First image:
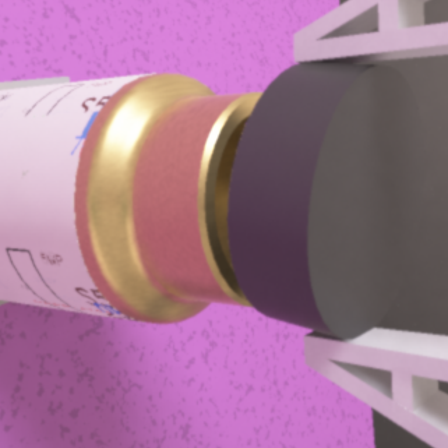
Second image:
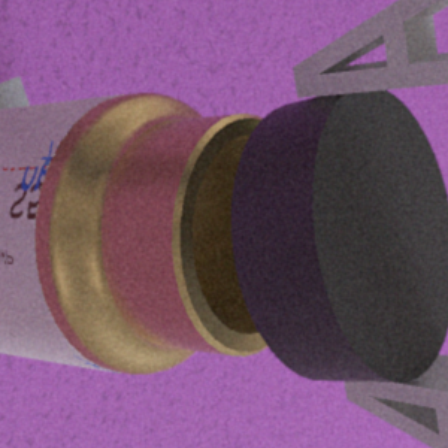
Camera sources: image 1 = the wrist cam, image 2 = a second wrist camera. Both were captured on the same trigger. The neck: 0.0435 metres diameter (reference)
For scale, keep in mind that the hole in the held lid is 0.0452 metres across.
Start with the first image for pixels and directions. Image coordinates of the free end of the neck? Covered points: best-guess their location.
[267, 198]

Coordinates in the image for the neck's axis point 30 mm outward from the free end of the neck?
[408, 201]

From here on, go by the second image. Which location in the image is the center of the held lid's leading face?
[318, 238]

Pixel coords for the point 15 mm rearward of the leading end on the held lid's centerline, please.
[393, 229]

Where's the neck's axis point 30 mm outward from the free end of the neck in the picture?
[411, 236]

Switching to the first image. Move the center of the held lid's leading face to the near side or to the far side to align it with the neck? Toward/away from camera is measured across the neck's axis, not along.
Far side

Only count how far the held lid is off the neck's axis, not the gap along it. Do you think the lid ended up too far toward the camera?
Yes

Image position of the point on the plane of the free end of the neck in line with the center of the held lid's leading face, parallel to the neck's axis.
[256, 189]

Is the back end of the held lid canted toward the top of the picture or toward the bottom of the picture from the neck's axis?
Down

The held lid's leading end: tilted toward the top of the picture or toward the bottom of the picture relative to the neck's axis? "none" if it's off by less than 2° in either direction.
Up

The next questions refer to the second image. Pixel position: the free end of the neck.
[255, 233]

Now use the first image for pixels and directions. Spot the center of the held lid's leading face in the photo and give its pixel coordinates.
[301, 190]

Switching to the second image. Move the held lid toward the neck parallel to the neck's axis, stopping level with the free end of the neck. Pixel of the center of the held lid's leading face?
[269, 237]

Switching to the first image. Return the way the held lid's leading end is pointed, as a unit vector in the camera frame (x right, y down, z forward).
[-0.82, -0.09, 0.56]
